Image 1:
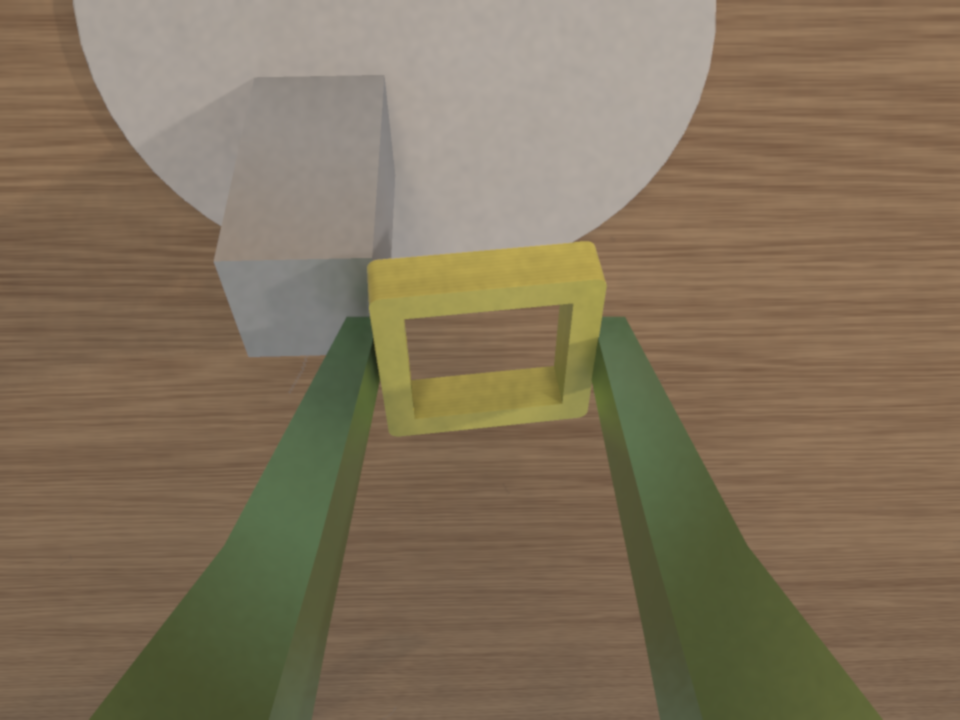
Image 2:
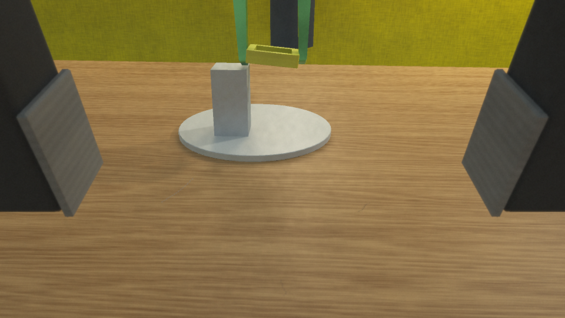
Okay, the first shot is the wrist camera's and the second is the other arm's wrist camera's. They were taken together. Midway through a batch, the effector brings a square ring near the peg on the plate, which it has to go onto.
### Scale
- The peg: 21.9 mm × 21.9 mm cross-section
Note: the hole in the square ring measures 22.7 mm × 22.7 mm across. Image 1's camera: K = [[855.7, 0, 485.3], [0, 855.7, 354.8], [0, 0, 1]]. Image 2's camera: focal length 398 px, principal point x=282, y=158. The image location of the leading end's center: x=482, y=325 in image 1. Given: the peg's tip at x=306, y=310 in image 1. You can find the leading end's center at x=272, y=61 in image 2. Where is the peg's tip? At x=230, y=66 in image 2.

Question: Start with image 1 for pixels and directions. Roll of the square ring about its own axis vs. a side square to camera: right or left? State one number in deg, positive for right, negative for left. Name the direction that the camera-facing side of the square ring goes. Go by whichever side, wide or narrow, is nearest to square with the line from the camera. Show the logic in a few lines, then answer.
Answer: Across its leading end, its midline runs from x=377, y=335 to x=585, y=315
Square to the camera, that would run from x=379, y=342 to x=586, y=308
So it's rolled about 6° right
Final answer: 6
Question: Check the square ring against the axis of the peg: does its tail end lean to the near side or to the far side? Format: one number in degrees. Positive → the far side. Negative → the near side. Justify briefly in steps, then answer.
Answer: Leading end at x=482, y=325
10 mm back along its center line: x=491, y=378
If it were straight, that would be at x=484, y=380
The difference has a component of 1.9 px to the near side
At about 4.23 px/mm, that's 1.9 / 4.23 = 0.4 mm
Its tail end leans asin(0.4 / 10) = 2° that way, so its leading end points to the far side
Final answer: -2
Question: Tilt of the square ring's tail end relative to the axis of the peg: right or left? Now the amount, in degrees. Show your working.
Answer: Leading end at x=482, y=325
10 mm back along its center line: x=491, y=378
If it were straight, that would be at x=484, y=380
The difference has a component of 6.2 px right
At about 7.08 px/mm, that's 6.2 / 7.08 = 0.9 mm
Its tail end leans asin(0.9 / 10) = 5° that way, so its leading end points left
Final answer: Right, 5 degrees
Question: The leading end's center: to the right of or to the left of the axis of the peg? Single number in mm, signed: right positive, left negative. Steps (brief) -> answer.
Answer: Leading end at x=482, y=325, peg at x=306, y=310
Gap along the axis ≈ 3.2 mm
Pushed straight on, it lands at x=482, y=309
Its miss has a component of 175.6 px right
Scale that way ≈ 6.74 px/mm
Offset = 175.6 / 6.74 = 26.1 mm
Final answer: 26.1
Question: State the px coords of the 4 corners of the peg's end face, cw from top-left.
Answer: x=213, y=261, x=372, y=257, x=386, y=353, x=248, y=357
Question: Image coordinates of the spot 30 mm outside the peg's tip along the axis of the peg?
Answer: x=283, y=490
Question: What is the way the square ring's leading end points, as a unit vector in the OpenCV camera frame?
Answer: [-0.12, -0.77, 0.63]
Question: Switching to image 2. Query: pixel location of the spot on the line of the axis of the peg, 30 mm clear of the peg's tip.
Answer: x=228, y=15
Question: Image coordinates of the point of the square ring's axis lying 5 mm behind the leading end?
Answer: x=273, y=53
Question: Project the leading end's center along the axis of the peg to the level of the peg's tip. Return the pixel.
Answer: x=272, y=67
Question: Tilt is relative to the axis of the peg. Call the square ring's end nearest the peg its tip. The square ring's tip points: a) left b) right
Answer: a
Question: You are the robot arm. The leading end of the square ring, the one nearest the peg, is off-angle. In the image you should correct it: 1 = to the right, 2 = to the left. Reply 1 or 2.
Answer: 1
